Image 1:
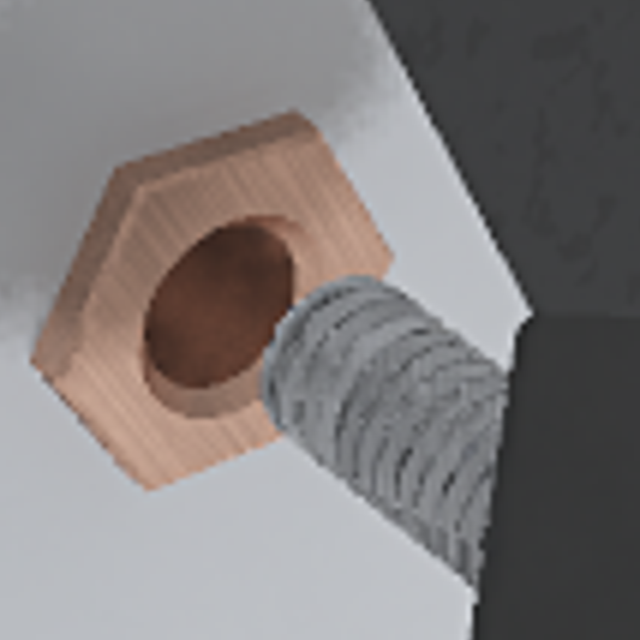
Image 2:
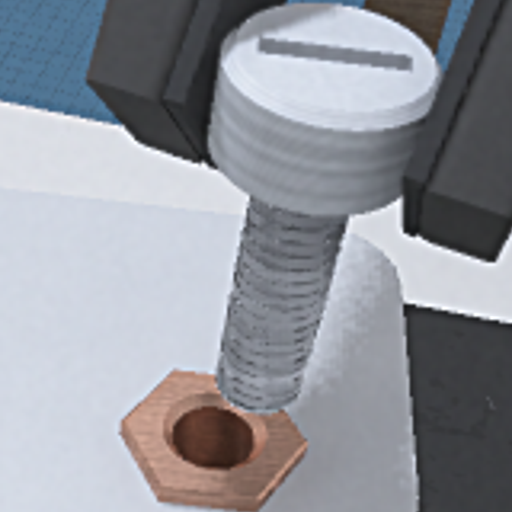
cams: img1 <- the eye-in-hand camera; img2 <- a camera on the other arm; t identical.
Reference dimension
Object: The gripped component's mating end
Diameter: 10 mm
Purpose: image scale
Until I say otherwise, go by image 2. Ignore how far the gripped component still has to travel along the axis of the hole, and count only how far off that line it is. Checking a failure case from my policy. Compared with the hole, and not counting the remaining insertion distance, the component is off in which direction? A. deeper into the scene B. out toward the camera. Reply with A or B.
B
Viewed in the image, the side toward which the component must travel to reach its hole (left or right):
Left
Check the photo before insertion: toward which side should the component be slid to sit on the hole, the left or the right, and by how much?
The left, 3.8 mm
